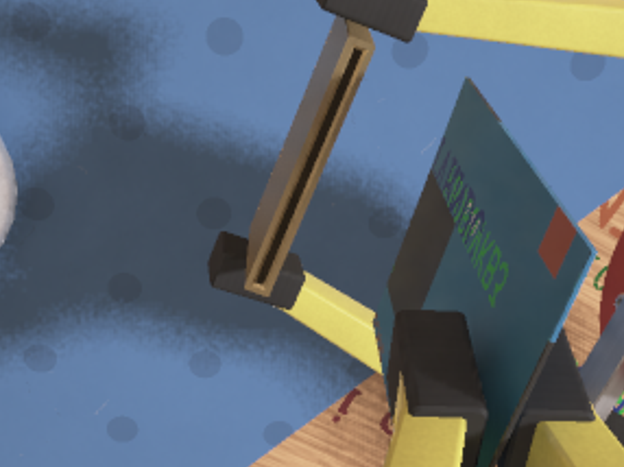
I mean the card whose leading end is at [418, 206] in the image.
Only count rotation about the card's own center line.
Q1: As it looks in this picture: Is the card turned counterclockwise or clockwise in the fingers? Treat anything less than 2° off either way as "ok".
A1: clockwise
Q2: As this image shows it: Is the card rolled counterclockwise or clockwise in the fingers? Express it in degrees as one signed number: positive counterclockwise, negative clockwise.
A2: -14
